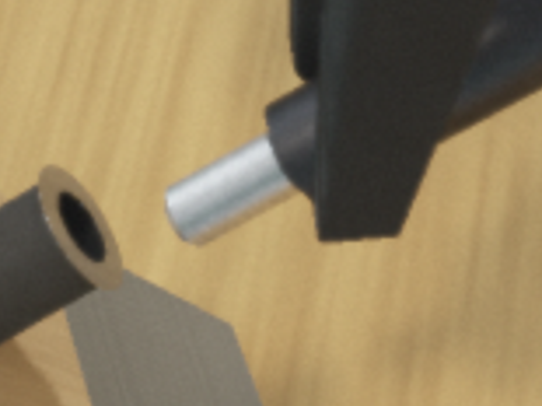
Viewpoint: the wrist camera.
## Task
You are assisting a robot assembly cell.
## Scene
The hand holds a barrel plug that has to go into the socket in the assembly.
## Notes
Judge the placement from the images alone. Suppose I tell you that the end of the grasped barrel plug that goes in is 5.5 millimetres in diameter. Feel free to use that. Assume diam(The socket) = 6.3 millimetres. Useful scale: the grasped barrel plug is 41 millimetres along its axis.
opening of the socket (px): (81, 227)
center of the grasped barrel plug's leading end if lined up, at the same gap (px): (141, 191)
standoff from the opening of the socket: 5.5 mm
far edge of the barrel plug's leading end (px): (184, 215)
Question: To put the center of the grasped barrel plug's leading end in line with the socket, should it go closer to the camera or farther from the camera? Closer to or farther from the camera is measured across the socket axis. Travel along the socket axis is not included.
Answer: closer
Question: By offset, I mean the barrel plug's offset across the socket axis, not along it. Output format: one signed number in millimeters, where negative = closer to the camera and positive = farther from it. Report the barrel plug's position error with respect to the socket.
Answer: 4.3
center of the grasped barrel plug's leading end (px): (177, 220)
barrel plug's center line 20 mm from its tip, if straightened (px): (395, 92)
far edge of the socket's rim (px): (94, 220)
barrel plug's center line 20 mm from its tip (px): (397, 98)
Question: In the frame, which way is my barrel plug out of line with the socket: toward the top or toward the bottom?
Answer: bottom
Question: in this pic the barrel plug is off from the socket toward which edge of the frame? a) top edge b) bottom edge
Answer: b
